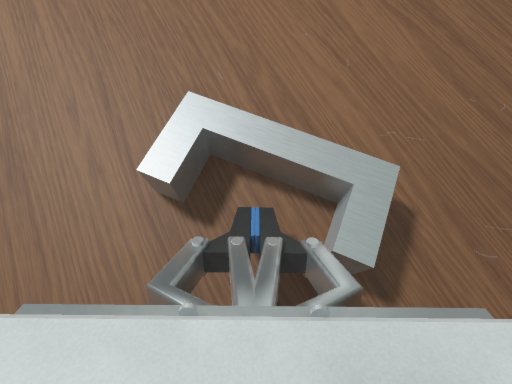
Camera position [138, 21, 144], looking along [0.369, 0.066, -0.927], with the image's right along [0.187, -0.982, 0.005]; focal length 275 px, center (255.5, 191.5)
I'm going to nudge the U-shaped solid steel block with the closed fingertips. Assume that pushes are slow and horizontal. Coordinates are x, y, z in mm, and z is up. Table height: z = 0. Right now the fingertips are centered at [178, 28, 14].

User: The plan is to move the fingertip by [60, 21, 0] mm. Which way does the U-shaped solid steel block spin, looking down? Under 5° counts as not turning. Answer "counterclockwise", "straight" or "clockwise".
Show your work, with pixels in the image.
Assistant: The push goes from [255, 215] to [239, 111].
In the image, it goes mostly up.
The center of mass is at [272, 168].
The push's line passes left of the center of mass.
Pushing up, left of the center of mass, turns it clockwise.
Answer: clockwise
